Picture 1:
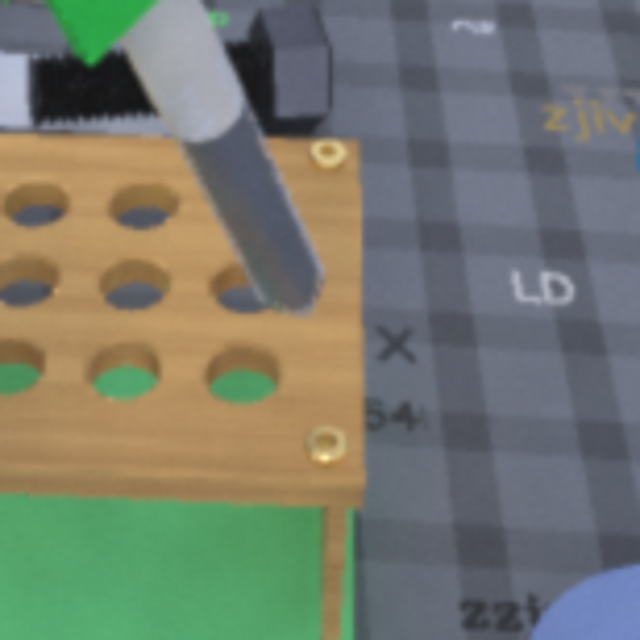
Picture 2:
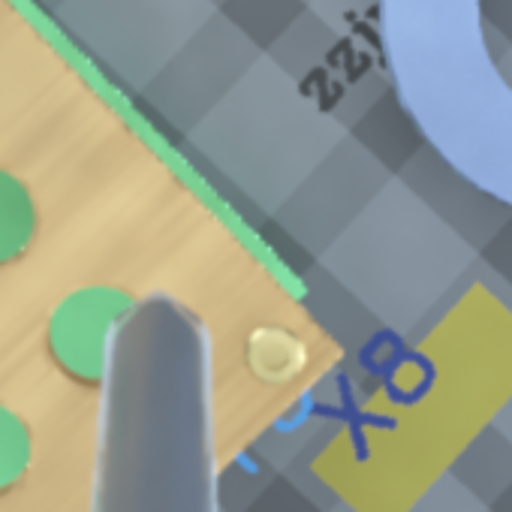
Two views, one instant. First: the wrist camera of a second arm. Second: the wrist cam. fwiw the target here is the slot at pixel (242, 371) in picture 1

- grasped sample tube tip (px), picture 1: (304,310)
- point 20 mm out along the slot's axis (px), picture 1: (241,279)
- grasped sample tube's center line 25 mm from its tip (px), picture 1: (260,222)
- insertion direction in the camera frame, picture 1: [0.06, 0.71, 0.70]
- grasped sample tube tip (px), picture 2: (158,300)
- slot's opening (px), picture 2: (98,338)
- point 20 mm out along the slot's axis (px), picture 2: (90,374)
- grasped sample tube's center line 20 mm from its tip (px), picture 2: (156,409)
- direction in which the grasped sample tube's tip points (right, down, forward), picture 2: [0.02, -0.39, 0.92]
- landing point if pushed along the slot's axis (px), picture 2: (158,280)
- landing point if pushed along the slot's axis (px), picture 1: (302,373)

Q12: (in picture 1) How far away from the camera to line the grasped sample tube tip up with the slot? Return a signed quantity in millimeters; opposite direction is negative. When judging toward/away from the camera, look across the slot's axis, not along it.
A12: 0.2

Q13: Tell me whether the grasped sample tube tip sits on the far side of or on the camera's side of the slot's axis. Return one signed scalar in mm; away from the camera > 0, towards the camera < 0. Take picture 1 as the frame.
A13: -0.2

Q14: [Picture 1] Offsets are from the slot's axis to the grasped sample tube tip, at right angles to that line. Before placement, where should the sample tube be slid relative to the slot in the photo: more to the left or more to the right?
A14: It should be slid more to the left.

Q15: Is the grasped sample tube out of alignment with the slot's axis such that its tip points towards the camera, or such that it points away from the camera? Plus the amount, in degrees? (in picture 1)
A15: 14° away

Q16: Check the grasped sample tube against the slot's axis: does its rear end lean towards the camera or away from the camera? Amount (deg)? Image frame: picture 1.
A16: 14° towards

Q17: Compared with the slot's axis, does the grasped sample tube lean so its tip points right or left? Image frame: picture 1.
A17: right

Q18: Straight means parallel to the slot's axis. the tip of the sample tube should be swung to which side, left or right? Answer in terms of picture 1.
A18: left
